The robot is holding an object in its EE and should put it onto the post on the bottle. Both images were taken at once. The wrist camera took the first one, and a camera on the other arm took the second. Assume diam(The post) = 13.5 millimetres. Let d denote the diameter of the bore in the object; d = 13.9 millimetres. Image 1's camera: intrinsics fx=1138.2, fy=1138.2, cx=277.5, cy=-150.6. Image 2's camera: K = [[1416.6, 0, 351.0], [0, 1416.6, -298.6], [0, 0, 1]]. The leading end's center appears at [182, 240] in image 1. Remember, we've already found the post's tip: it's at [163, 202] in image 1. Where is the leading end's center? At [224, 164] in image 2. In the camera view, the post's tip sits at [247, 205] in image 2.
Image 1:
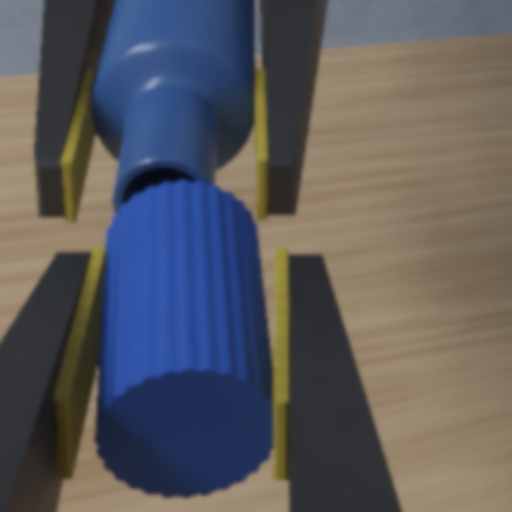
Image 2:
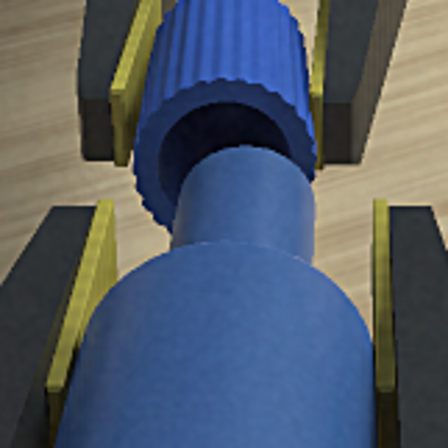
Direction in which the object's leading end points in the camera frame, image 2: [0.07, 0.16, -0.98]

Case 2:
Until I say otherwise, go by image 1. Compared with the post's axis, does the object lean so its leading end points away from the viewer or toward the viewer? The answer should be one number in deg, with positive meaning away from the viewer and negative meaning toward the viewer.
-6

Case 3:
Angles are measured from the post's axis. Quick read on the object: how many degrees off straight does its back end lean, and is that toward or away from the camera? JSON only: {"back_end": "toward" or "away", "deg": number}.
{"back_end": "away", "deg": 6}
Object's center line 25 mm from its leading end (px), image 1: [187, 412]

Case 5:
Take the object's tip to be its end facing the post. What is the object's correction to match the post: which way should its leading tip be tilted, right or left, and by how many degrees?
Right, 5 degrees

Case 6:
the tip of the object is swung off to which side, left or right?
left

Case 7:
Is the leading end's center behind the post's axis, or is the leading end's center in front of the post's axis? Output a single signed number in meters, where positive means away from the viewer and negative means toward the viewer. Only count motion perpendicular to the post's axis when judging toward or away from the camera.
0.0000
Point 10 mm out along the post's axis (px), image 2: [254, 147]
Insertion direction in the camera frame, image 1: [-0.03, -0.31, 0.95]
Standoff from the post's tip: 0.0074 m
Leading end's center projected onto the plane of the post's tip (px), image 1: [185, 204]
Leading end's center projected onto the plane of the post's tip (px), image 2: [218, 207]
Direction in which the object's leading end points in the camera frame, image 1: [-0.10, -0.41, 0.91]
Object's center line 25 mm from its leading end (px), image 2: [228, 65]
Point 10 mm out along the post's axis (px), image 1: [157, 252]

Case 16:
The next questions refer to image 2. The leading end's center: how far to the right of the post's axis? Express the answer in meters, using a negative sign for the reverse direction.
-0.0028

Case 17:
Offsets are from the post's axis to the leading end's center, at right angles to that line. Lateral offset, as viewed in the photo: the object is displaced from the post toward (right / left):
Left

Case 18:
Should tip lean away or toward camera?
away
